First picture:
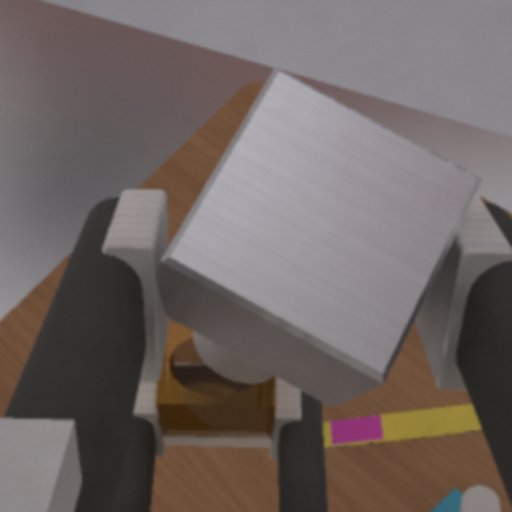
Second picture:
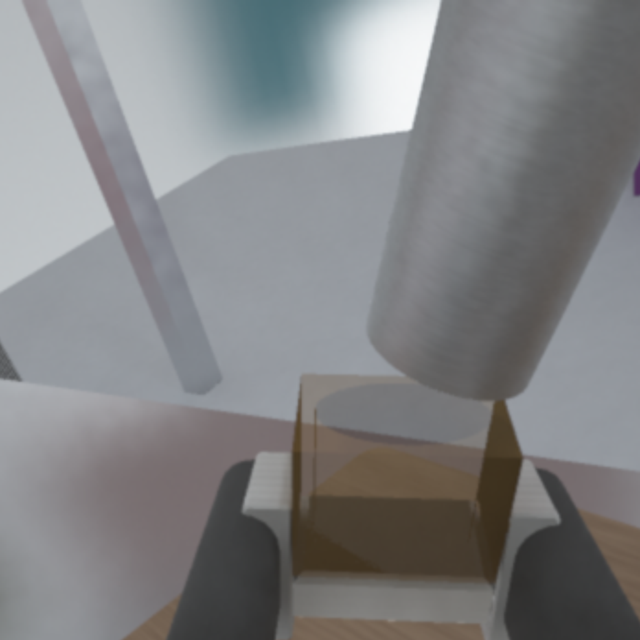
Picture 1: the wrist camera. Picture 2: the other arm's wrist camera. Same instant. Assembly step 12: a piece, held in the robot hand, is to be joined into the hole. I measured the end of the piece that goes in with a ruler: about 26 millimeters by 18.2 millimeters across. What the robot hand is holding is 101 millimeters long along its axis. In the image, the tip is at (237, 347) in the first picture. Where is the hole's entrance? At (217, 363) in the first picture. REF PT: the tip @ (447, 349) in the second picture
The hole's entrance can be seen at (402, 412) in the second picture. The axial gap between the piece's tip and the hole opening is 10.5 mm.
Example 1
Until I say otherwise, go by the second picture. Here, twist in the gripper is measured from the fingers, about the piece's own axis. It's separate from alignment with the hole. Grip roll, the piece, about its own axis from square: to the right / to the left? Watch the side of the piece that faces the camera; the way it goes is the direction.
left
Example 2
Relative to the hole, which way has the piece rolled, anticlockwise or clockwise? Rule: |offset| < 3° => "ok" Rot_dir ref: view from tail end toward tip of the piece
clockwise
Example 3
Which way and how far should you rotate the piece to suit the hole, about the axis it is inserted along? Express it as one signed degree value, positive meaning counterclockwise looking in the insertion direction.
+26°
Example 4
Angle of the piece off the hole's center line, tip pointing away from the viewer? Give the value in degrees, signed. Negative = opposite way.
15
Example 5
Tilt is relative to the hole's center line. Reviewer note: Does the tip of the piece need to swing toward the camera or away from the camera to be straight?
The tip needs to swing 15° toward the camera.
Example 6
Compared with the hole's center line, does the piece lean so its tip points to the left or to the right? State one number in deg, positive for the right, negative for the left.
-9
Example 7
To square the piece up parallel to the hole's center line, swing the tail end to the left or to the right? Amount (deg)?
9° left
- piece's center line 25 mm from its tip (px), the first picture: (250, 327)
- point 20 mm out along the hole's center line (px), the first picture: (215, 329)
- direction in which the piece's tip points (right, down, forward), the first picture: [-0.10, 0.22, 0.97]
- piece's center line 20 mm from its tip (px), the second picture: (491, 225)
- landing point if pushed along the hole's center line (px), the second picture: (438, 413)
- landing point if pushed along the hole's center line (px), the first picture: (236, 364)
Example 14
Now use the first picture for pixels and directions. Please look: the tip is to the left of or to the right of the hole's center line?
right
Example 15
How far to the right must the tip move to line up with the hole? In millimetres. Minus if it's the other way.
-5.7
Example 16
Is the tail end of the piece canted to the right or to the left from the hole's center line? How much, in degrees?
7° right
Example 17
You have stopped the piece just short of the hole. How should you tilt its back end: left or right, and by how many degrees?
Left, 7°
